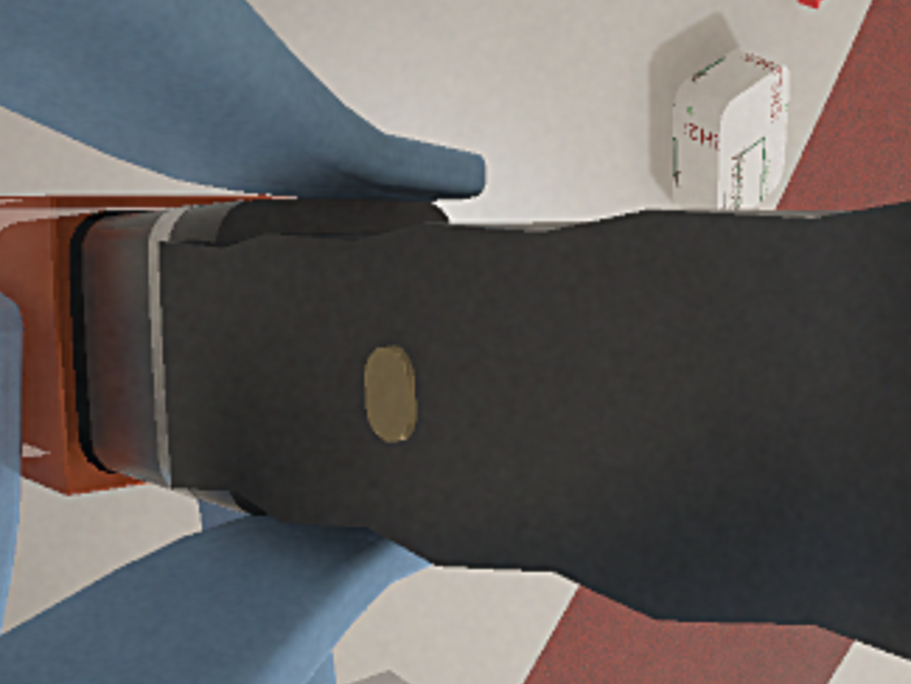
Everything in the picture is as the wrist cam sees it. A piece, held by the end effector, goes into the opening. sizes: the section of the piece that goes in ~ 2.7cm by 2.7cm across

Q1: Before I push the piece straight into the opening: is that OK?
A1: Yes. It's lined up and straight, so slide it straight in.
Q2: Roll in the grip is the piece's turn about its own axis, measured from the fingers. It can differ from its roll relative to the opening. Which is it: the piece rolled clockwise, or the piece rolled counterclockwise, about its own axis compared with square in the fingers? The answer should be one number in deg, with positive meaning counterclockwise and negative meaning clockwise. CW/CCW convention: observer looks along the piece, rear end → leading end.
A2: 2
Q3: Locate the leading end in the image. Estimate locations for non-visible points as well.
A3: x=192, y=338
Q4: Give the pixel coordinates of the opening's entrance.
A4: x=187, y=337
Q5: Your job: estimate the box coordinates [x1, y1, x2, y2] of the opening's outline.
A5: [67, 209, 296, 479]
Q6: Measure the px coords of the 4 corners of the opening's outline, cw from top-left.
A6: x=67, y=210, x=285, y=209, x=296, y=445, x=81, y=479
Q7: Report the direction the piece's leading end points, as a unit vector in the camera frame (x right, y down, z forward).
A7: [-0.70, 0.03, 0.71]
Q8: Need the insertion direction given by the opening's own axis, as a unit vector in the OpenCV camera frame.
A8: [-0.71, 0.03, 0.71]
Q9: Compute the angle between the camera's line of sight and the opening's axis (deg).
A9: 30°
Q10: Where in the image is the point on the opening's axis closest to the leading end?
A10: x=194, y=337
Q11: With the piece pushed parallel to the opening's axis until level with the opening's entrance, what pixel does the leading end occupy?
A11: x=184, y=338
